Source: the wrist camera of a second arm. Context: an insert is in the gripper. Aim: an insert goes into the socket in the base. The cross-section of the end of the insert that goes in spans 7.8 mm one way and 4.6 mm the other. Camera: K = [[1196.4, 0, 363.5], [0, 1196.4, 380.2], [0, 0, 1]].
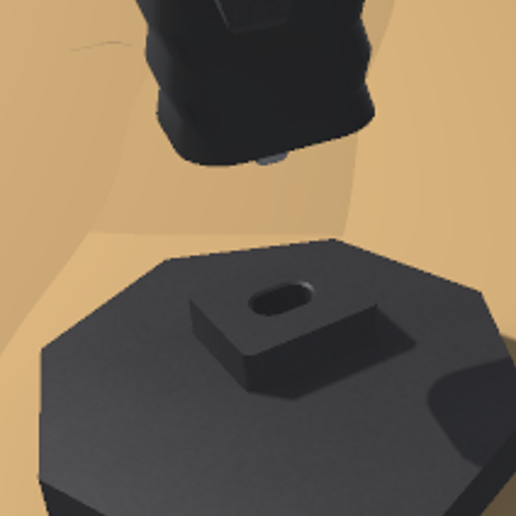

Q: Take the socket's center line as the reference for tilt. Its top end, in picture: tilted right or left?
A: left

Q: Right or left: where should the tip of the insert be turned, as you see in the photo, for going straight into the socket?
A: left

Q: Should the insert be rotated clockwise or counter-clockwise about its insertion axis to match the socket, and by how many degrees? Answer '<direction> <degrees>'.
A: counter-clockwise 11

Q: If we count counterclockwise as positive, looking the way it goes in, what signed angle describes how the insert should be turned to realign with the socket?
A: 11°

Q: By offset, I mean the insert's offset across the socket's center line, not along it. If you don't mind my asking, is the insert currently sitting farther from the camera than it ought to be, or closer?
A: closer
